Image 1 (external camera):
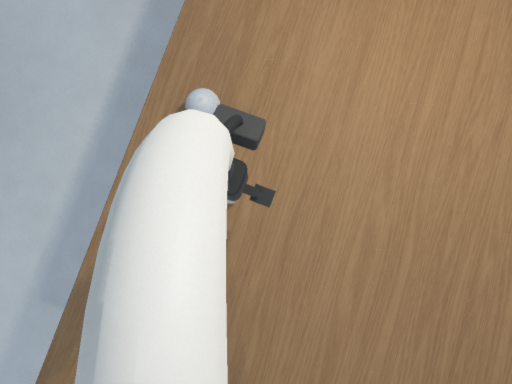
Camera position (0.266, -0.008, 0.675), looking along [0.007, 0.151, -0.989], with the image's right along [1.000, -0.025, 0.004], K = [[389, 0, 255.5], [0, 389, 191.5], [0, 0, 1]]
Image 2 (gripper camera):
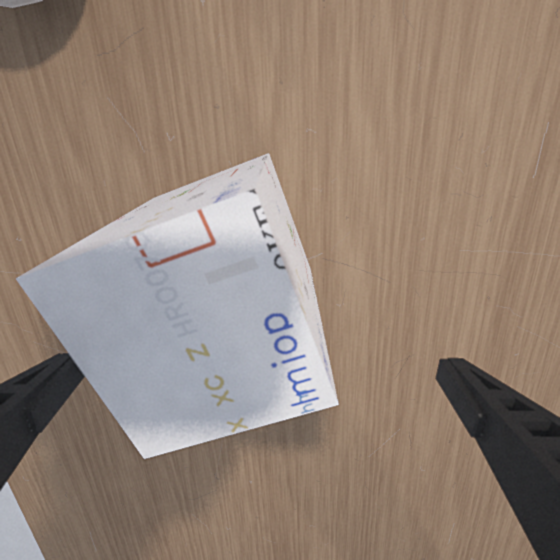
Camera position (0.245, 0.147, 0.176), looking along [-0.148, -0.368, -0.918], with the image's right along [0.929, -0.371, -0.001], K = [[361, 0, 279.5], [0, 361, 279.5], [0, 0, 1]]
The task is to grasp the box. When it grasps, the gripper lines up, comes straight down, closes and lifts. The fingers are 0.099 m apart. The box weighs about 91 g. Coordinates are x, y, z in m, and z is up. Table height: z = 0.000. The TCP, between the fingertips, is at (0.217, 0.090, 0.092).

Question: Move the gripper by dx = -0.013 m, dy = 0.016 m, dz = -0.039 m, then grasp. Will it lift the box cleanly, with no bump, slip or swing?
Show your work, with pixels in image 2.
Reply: Open fingertips: (83, 276) and (351, 280)
Their height above the table: 0.053 m
Way in: clear.
The fingers overlap it by 0.046 m from their tips.
Width at the pads: 0.065 m
Once gripped, the pads press on it about 20° from head-on.
Weight: about 91 g
Center of mass: (220, 272), 0.001 m horizontally from the middle of where it's gripped
The pads can hold that.
Answer: Yes

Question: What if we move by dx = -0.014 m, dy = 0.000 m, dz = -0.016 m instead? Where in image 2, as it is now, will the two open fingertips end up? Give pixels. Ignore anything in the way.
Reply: (72, 347) and (373, 350)

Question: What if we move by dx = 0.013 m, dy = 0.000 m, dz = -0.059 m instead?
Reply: (179, 270) and (411, 272)

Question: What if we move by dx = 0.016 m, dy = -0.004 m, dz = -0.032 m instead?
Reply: (172, 305) and (446, 308)

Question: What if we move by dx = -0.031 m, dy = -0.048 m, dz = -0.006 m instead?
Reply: (94, 483) and (371, 486)
